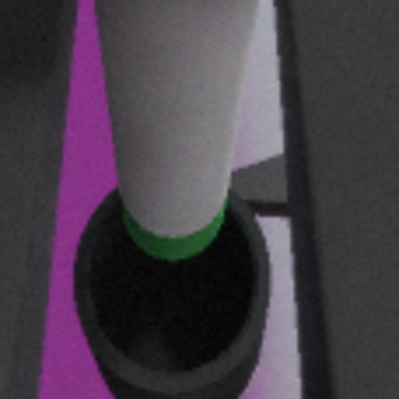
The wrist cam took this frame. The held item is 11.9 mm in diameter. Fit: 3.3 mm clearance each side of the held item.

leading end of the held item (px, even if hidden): (173, 203)
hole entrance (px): (172, 274)
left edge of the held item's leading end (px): (130, 203)
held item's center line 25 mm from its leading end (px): (174, 147)
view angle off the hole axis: 11°
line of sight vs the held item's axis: 11°

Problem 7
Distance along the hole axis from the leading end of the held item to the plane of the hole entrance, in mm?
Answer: Can't tell exactly from nearly end-on: about 0 to 3 mm. A side view would settle it.
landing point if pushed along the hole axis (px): (173, 204)
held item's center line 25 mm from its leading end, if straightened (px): (167, 136)
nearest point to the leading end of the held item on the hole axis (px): (171, 273)

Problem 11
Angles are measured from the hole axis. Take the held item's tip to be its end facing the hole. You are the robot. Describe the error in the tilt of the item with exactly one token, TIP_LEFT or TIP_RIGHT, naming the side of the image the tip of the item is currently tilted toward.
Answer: TIP_LEFT

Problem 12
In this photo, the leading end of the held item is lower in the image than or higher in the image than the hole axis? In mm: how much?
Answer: 7 mm higher

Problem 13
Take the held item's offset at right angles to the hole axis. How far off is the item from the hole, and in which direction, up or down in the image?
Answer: 7 mm up

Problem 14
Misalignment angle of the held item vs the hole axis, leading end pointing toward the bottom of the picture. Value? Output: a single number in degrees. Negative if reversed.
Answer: -2

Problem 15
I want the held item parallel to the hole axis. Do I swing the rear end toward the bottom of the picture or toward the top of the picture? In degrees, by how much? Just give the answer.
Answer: 2° up
